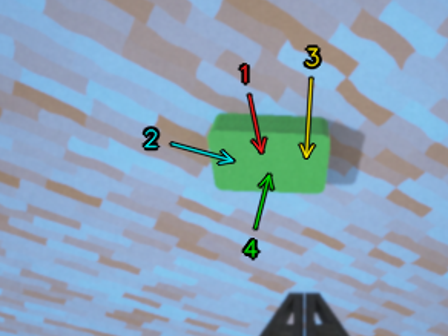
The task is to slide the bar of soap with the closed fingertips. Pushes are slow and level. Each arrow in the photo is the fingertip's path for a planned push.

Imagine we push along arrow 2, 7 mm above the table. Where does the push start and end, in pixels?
From (171, 143) to (232, 160)

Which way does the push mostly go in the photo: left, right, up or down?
right

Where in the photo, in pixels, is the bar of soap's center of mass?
(270, 154)

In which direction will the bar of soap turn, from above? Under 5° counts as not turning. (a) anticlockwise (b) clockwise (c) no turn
a
